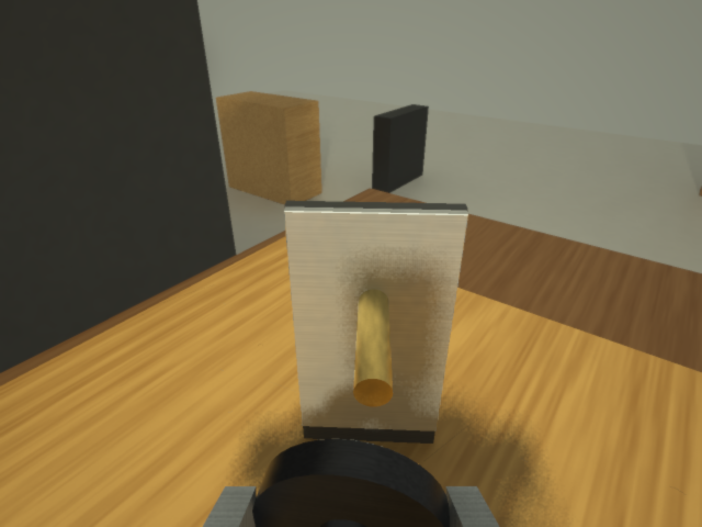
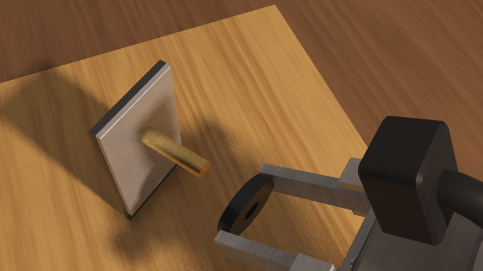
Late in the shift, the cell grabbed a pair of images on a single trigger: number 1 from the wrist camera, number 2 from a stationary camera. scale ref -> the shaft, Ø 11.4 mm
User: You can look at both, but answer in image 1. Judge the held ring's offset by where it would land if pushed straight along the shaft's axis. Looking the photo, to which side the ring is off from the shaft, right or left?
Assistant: Left
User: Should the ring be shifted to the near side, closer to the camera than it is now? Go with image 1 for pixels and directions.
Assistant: Yes
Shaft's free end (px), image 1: (373, 393)
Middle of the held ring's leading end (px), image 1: (353, 499)
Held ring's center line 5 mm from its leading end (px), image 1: (350, 521)
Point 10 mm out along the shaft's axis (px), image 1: (372, 421)
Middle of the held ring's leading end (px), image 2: (240, 202)
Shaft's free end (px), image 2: (204, 169)
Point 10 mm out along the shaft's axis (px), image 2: (217, 178)
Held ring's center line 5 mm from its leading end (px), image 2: (247, 207)
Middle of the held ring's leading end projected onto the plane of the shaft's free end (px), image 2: (200, 177)
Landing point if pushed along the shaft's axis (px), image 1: (358, 401)
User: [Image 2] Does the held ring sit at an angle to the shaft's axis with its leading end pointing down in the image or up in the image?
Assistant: Up
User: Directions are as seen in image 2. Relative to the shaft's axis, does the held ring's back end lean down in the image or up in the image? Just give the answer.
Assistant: Down
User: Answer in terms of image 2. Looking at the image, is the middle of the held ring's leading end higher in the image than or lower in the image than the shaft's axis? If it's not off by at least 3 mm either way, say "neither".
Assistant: Lower
